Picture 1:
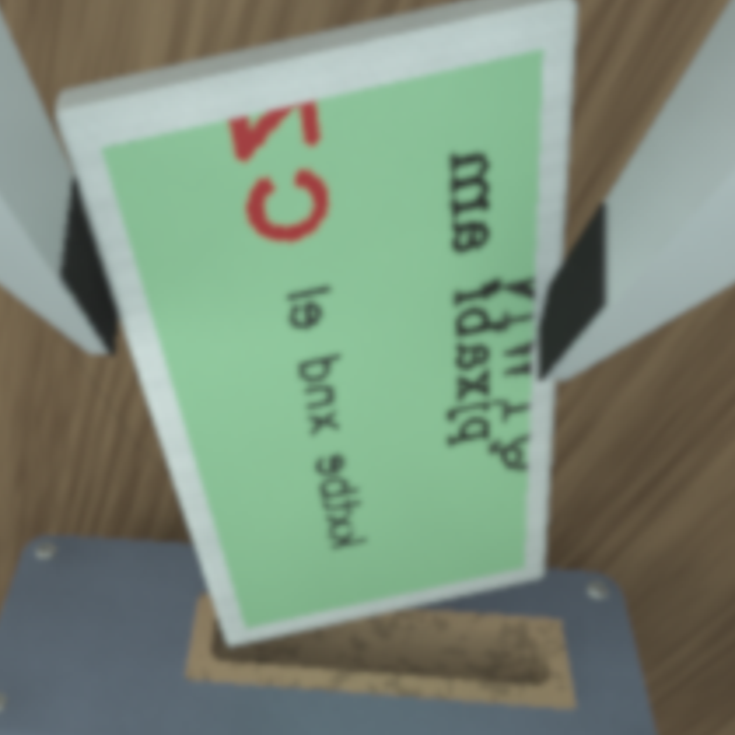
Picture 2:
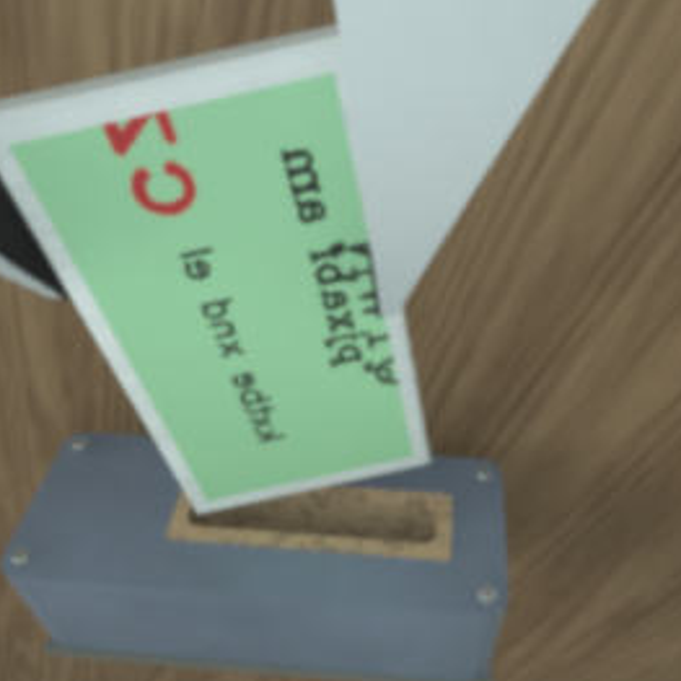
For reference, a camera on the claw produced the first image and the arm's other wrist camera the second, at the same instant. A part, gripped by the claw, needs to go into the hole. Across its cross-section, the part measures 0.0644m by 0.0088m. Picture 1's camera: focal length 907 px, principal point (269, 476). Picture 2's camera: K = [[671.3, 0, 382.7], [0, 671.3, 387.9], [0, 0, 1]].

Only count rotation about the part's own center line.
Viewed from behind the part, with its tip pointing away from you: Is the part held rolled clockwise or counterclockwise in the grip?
Counterclockwise
